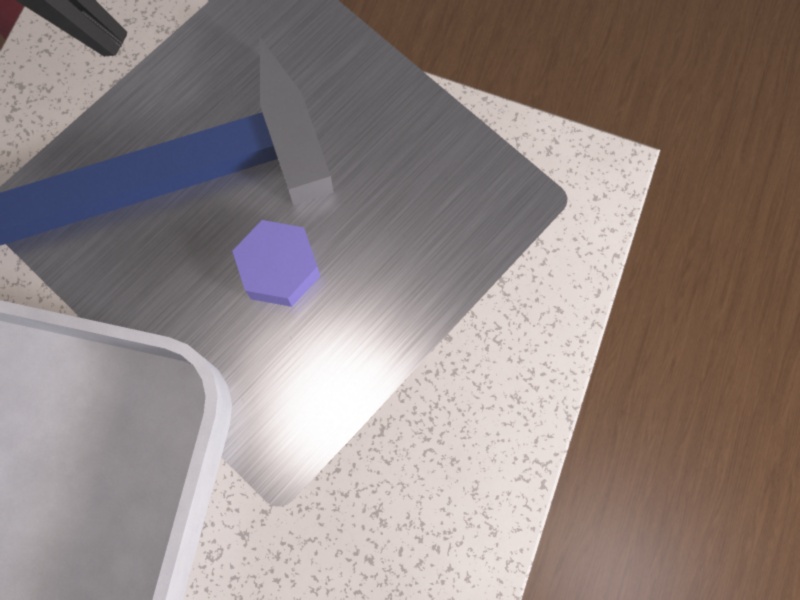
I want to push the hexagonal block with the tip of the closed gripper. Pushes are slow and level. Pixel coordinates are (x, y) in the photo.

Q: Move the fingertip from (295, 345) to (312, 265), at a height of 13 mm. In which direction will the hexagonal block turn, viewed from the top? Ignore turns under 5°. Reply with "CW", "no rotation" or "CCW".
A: CCW
